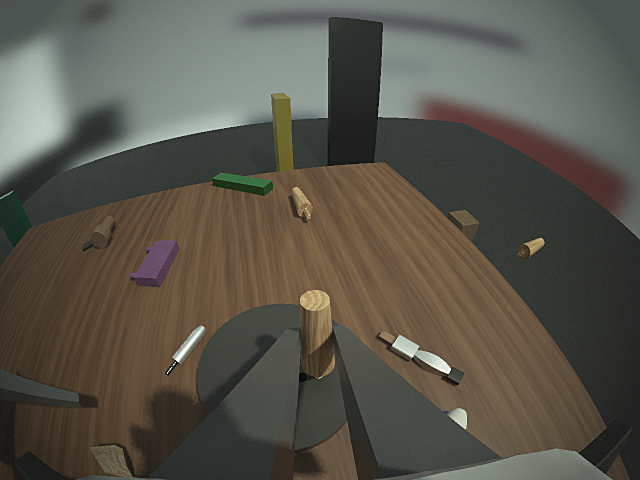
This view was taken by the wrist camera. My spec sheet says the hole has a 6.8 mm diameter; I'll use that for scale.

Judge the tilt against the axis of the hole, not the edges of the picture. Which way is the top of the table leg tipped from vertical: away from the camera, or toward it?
away
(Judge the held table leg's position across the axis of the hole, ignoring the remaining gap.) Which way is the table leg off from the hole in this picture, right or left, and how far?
Right, 11.0 mm
